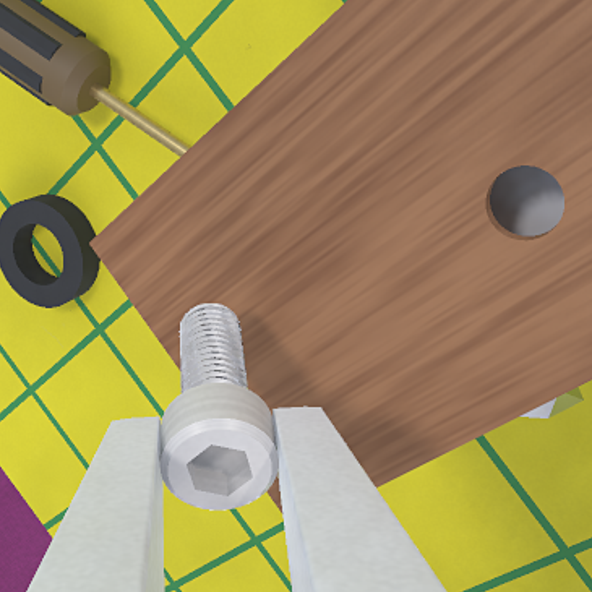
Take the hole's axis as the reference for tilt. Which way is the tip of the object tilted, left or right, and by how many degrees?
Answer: Left, 30 degrees
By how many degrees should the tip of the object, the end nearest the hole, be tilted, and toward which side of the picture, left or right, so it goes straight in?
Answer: 30° to the right
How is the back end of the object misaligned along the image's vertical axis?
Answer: Tilted down
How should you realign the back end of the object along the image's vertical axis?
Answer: Tilt it up
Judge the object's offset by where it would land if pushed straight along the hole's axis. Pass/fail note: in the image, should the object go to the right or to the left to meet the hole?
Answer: To the right
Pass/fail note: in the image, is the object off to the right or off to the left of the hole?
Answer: Off to the left
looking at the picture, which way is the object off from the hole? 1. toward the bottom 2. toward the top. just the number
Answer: 1
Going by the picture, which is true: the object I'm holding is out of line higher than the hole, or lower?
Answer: lower
